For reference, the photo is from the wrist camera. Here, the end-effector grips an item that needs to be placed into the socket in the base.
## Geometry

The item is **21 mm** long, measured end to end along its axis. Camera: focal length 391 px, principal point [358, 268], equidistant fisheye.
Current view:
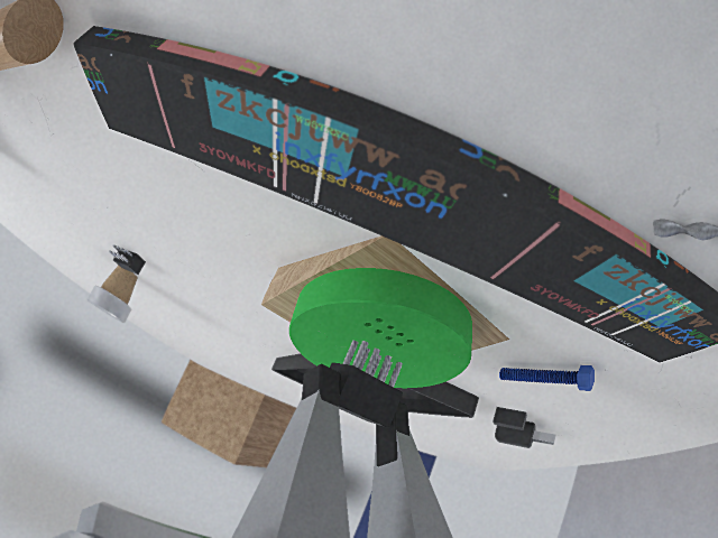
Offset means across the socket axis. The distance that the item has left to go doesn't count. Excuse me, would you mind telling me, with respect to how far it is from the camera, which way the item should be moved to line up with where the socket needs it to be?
Farther from the camera
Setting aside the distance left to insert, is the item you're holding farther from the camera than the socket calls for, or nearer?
Nearer
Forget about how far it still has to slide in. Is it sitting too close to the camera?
Yes
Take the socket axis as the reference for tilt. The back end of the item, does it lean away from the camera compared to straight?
Yes
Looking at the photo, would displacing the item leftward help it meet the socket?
No
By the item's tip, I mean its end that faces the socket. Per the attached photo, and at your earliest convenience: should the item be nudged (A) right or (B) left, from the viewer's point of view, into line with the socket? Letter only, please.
A
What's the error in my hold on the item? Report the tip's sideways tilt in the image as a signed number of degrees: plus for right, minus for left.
12°
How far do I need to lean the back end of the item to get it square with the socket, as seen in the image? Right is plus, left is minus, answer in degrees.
12°
